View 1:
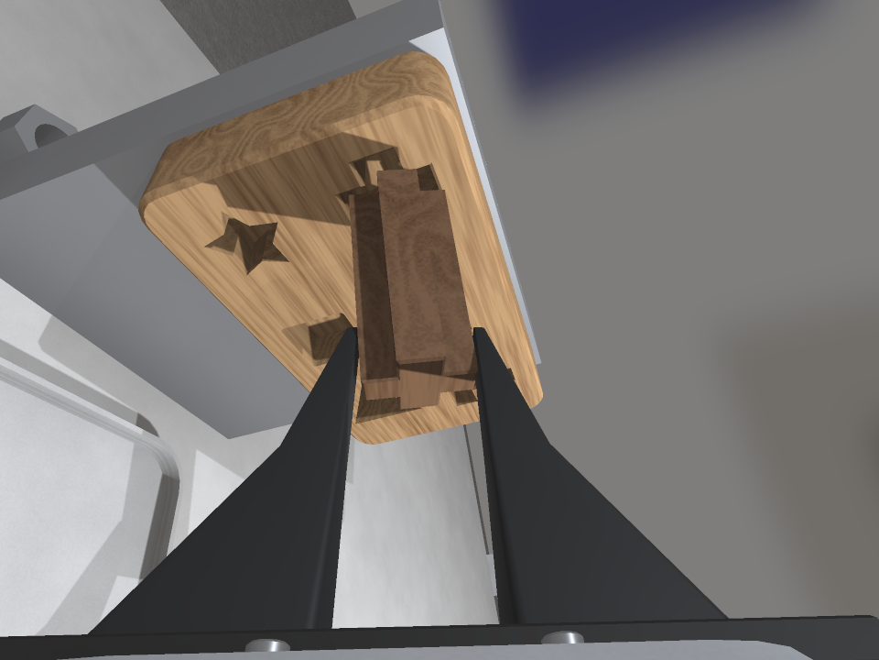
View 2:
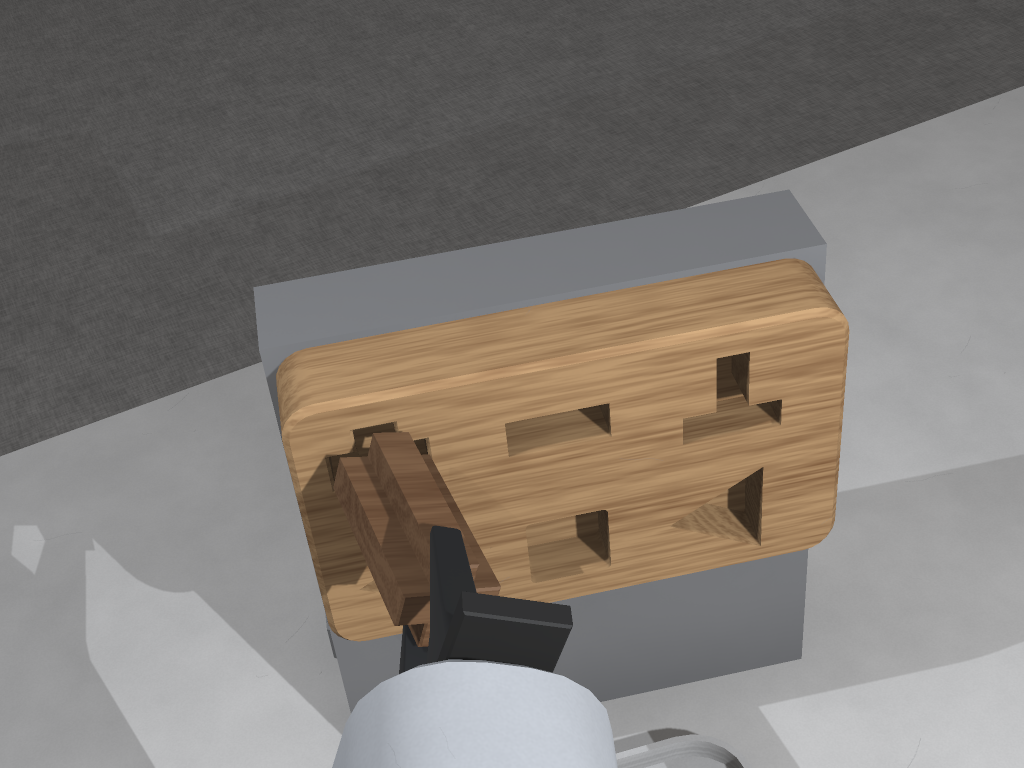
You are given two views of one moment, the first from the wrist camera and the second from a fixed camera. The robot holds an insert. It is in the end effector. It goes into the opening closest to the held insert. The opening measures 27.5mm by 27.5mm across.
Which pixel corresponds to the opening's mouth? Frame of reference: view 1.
(391, 197)
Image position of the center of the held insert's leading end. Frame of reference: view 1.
(397, 204)
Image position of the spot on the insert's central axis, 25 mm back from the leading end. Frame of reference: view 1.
(406, 275)
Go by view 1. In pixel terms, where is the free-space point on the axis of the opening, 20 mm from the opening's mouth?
(392, 243)
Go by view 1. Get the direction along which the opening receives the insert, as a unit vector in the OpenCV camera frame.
[-0.07, -0.77, 0.63]
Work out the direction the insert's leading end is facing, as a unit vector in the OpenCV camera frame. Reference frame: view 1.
[-0.13, -0.86, 0.48]
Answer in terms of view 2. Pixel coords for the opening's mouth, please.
(380, 465)
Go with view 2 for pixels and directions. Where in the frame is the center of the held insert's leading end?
(381, 469)
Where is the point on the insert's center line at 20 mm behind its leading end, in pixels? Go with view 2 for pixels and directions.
(403, 514)
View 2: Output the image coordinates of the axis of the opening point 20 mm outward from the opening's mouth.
(389, 513)
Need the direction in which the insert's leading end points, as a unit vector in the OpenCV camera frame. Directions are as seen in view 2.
[-0.36, -0.55, 0.75]
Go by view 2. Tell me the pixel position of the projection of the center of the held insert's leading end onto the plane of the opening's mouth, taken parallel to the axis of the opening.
(379, 460)
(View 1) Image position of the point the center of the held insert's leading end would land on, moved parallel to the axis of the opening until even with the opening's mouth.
(396, 195)
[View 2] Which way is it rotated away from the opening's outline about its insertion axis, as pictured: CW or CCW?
CW
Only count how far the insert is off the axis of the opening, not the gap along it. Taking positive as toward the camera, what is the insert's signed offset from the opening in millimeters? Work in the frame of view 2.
+2 mm
